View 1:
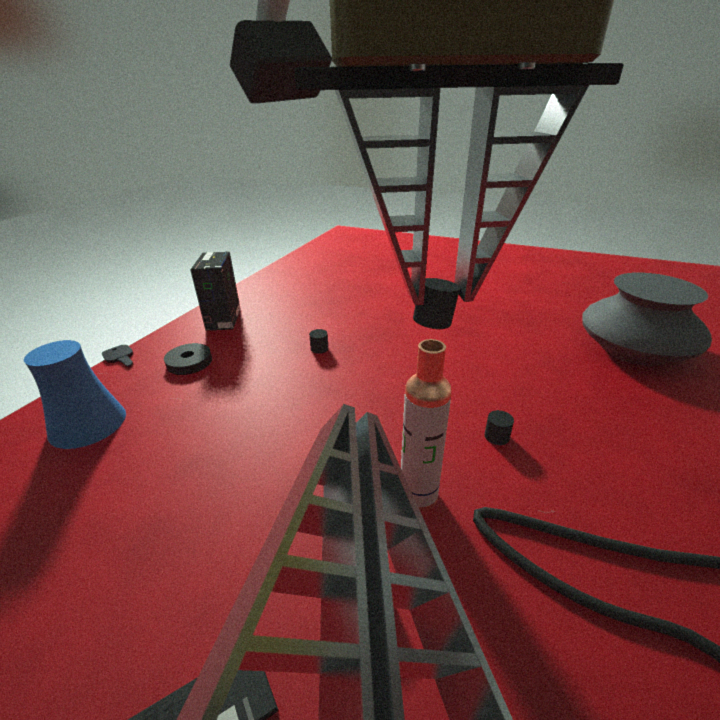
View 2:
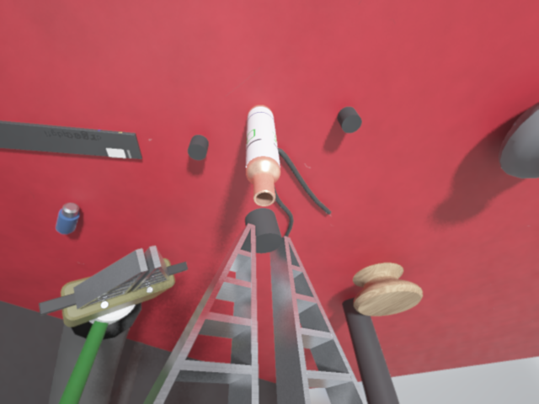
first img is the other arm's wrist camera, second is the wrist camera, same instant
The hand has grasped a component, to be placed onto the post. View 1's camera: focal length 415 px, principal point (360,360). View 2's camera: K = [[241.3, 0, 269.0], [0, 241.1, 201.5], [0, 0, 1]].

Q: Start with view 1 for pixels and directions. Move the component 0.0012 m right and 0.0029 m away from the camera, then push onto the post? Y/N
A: No. Swing the component's back end 7° left and 6° toward the camera, pivoting on its leading end. Then make that move, and guide it straight on.
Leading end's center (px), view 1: (431,321)
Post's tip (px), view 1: (432,345)
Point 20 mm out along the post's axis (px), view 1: (435,307)
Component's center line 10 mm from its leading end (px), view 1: (436,300)
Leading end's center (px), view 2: (260,218)
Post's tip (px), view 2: (264,198)
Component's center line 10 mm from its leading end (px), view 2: (263,232)
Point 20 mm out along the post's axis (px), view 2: (265,224)
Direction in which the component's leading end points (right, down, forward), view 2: [-0.20, -0.71, 0.68]
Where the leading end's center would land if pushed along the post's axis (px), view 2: (259,200)
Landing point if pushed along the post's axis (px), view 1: (429,348)
